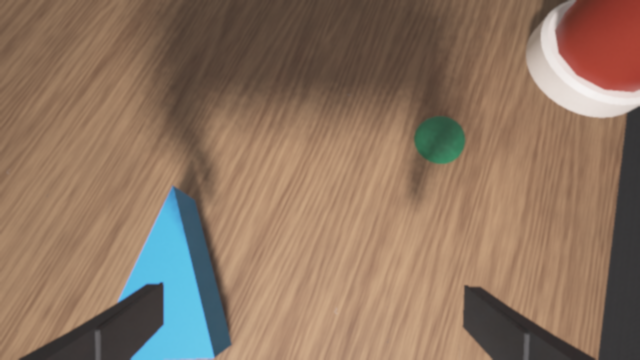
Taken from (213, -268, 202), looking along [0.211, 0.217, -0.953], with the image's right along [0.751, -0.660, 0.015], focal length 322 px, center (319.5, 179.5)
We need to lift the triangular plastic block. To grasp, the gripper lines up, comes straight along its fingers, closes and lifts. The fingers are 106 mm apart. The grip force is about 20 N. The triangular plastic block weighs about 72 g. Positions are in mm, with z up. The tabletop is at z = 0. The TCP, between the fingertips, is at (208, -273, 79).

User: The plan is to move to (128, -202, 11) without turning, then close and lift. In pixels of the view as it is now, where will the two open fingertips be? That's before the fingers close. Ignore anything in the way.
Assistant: (22, 294) and (216, 296)

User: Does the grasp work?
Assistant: No.

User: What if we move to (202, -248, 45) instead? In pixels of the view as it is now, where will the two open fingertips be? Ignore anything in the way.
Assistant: (155, 265) and (382, 267)

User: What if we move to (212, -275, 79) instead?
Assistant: (176, 299) and (473, 301)

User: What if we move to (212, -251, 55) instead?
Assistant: (167, 252) and (406, 255)

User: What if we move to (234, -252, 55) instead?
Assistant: (210, 222) and (441, 225)

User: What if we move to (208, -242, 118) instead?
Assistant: (30, 214) and (436, 219)

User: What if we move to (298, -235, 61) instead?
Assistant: (293, 109) and (507, 113)

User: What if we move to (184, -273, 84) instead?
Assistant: (93, 357) and (420, 359)

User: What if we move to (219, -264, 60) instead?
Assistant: (193, 264) and (443, 266)
